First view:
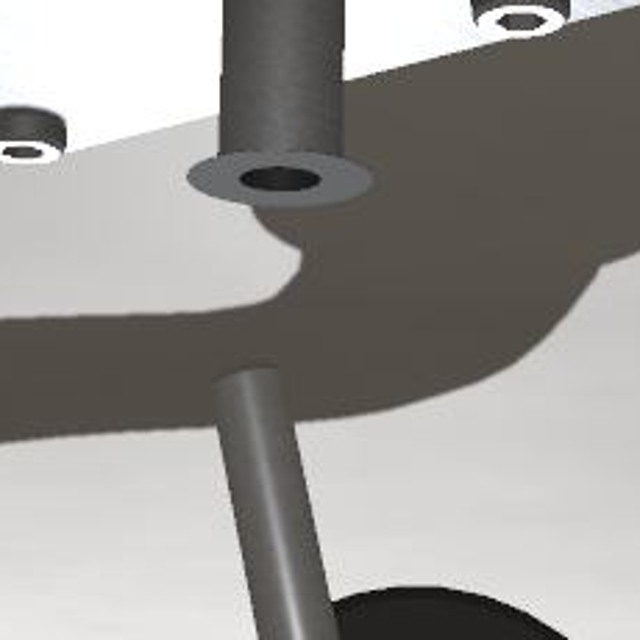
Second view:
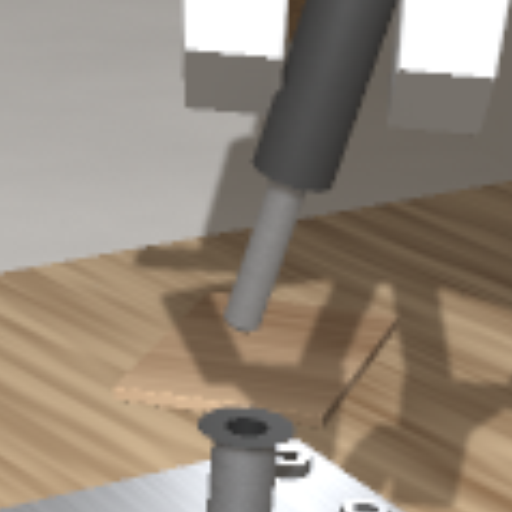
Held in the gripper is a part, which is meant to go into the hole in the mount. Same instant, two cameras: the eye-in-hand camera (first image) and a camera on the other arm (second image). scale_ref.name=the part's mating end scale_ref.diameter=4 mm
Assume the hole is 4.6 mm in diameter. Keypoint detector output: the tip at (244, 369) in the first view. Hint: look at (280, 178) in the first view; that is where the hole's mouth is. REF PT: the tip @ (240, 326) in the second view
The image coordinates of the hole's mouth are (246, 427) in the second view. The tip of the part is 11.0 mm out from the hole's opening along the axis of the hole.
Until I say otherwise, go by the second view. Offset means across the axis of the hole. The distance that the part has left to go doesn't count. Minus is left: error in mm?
-2 mm

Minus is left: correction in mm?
2 mm

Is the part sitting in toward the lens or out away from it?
out

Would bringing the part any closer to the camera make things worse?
No

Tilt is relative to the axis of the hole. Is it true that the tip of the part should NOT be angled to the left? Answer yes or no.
yes

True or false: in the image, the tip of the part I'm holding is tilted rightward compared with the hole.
False
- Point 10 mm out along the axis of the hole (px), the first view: (276, 356)
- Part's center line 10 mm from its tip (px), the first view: (282, 559)
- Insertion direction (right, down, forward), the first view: [0.00, -0.90, 0.44]
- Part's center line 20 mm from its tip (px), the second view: (298, 156)
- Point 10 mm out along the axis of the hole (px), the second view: (254, 341)
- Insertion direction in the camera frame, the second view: [-0.11, 0.92, 0.38]
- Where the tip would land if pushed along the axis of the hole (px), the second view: (232, 420)
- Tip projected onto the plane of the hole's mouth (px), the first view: (249, 170)
